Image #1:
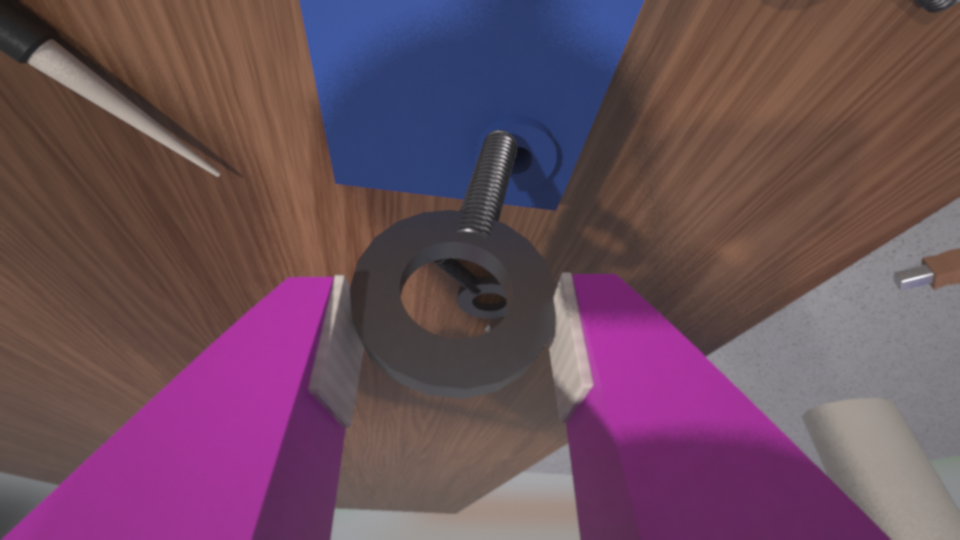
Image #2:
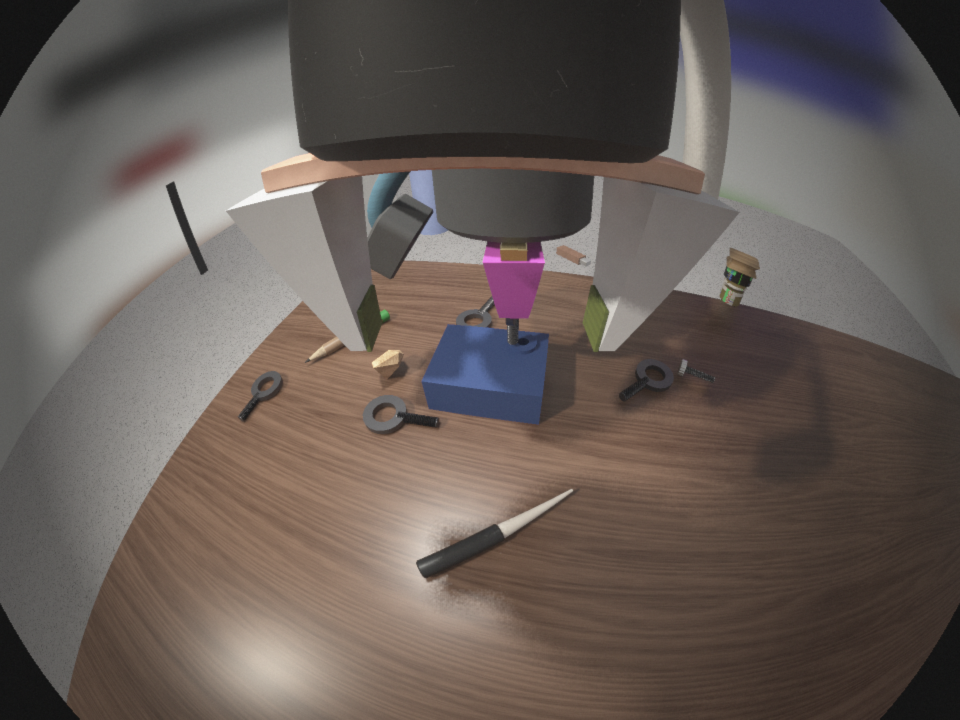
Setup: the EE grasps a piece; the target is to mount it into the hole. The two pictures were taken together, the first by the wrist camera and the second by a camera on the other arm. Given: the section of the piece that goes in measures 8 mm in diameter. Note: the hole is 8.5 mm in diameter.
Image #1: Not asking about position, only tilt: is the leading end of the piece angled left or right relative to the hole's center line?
Right
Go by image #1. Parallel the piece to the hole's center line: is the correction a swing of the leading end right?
No
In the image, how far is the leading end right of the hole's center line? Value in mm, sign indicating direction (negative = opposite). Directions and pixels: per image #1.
-3.4
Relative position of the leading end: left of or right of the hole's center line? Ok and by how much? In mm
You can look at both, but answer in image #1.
Left, 3.4 mm
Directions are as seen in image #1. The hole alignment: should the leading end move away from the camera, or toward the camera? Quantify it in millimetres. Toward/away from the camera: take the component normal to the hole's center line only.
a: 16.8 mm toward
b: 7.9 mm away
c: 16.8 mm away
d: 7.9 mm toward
b
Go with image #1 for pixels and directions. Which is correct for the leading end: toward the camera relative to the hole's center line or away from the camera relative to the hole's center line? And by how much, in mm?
Toward, 7.9 mm
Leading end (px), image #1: [500, 144]
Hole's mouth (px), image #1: [515, 160]
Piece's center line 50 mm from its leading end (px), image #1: [442, 339]
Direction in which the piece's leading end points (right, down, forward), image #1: [0.21, -0.79, 0.58]
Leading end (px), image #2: [512, 340]
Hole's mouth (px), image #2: [523, 341]
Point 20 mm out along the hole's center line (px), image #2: [523, 319]
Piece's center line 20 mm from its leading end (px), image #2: [513, 321]
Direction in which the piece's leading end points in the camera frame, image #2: [0.07, 0.58, 0.81]
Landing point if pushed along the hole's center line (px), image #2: [512, 345]
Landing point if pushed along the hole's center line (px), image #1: [500, 133]
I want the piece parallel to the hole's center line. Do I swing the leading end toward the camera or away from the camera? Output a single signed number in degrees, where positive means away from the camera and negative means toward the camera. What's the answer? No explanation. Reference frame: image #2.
-11
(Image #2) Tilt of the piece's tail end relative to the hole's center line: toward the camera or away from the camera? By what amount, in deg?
Toward, 11°
